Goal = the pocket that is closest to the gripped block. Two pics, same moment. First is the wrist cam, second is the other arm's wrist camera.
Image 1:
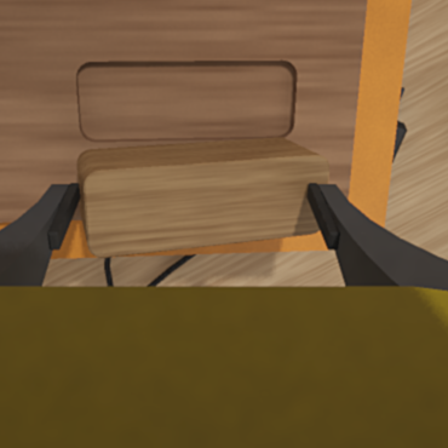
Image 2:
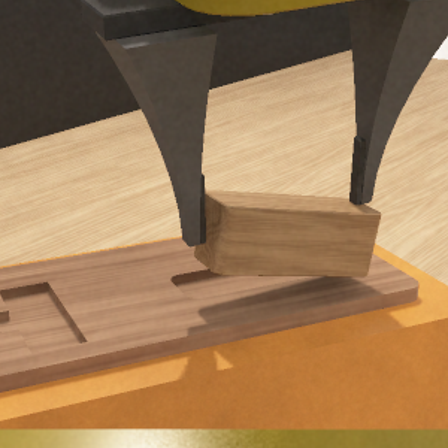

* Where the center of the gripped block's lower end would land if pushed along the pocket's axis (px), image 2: (281, 294)
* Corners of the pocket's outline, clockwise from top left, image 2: (166, 276), (314, 249), (345, 270), (190, 300)
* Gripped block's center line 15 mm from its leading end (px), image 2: (291, 220)
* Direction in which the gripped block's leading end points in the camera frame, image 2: [-0.15, 0.94, 0.32]
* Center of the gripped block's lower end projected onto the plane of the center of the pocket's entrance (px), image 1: (187, 169)
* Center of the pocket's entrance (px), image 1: (188, 101)
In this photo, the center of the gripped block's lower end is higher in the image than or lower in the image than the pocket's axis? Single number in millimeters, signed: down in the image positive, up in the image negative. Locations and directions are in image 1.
18
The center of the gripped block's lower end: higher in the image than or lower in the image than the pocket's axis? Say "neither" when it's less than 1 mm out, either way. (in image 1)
Lower
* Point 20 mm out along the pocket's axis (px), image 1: (193, 116)
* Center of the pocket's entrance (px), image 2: (256, 273)
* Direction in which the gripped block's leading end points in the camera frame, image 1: [-0.26, -0.29, 0.92]
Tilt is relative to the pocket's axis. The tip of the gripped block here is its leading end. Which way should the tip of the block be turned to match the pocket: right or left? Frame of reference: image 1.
Right
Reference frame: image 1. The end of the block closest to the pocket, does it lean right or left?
It leans left.
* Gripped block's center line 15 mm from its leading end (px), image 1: (206, 197)
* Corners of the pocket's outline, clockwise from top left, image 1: (74, 61), (298, 60), (293, 138), (80, 142)
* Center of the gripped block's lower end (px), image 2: (282, 266)
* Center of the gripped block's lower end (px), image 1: (189, 179)
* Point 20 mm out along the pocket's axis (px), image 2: (257, 216)
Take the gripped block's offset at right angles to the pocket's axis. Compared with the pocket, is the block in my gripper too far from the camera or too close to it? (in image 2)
It's too close to the camera.
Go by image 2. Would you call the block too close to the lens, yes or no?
Yes
